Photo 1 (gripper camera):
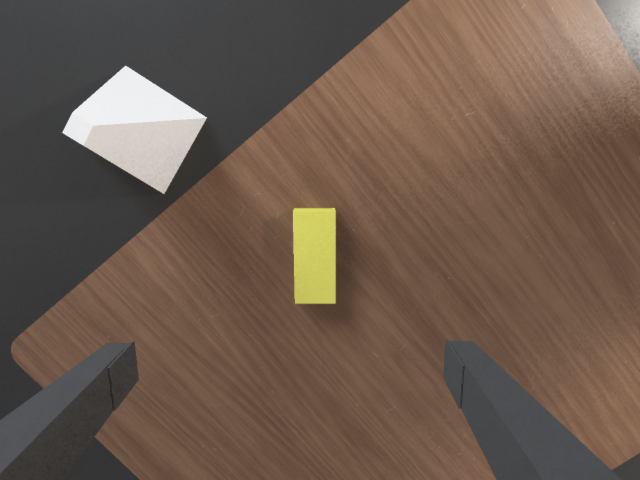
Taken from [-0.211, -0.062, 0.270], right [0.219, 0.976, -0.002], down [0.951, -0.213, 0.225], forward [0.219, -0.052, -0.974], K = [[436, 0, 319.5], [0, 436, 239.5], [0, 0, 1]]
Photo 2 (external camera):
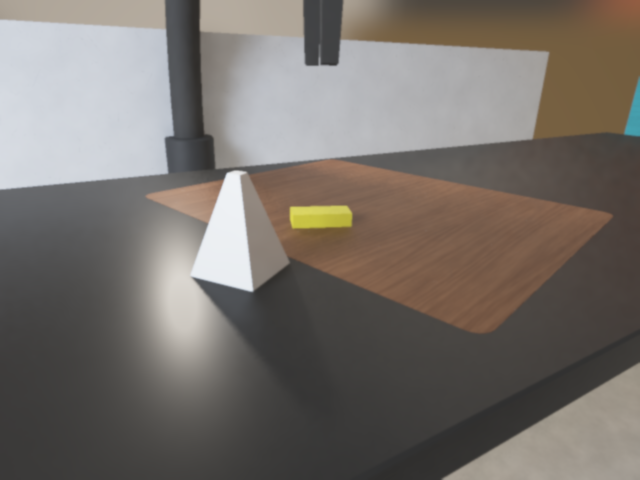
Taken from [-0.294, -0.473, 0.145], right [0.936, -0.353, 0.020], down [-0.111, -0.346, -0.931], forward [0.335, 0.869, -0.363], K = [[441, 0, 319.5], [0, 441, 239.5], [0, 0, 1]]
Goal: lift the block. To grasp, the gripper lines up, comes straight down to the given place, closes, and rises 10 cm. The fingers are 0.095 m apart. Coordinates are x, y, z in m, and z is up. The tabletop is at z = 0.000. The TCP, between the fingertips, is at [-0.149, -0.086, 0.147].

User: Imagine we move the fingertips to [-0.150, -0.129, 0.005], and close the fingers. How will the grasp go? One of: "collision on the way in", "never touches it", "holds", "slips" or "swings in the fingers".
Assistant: collision on the way in

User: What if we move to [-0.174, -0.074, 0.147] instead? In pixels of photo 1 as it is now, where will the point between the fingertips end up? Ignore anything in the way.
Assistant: [311, 274]

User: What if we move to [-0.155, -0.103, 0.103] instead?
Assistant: [254, 299]

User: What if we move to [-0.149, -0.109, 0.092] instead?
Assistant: [248, 307]
